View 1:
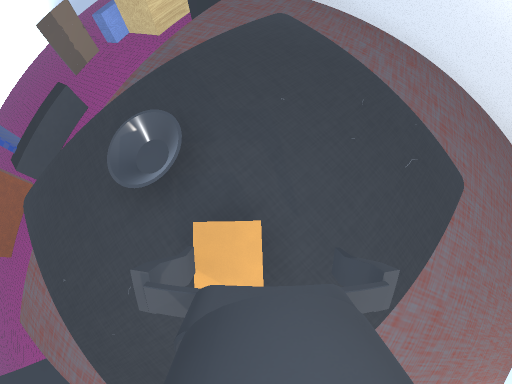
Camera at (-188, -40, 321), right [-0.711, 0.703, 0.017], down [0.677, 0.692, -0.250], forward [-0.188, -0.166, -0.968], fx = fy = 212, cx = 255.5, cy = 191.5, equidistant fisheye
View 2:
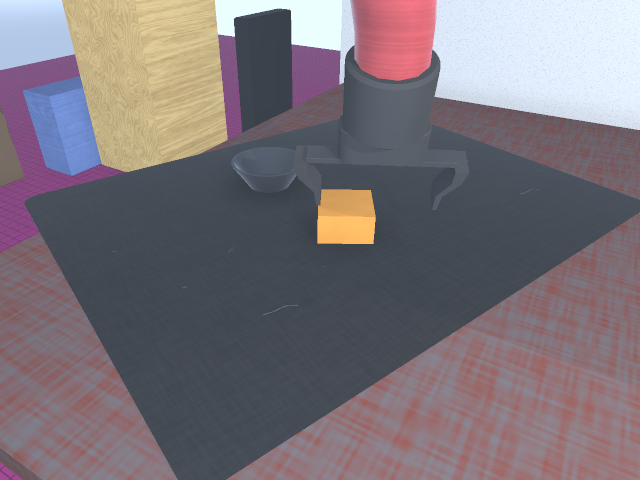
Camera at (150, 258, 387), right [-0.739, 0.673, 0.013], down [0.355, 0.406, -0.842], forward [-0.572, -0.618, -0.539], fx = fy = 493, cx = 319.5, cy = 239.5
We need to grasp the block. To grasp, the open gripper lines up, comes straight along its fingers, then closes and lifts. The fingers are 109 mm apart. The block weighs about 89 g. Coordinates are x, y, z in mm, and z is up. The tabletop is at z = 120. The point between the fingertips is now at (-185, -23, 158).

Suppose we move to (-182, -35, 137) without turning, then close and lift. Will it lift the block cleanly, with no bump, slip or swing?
Yes.

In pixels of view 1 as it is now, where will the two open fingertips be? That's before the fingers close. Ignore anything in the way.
(189, 251) and (312, 253)
